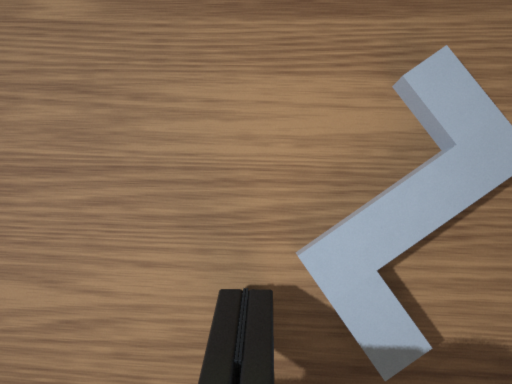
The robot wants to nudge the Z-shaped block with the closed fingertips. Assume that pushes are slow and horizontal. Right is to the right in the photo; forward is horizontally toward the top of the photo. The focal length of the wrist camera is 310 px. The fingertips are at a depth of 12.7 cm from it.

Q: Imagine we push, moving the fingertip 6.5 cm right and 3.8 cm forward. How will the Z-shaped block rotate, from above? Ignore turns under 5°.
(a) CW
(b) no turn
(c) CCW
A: b

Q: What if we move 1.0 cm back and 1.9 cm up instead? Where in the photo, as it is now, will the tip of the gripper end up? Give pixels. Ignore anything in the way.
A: (242, 351)

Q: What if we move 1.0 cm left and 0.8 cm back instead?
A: (221, 326)

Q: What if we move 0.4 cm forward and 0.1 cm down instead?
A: (247, 294)
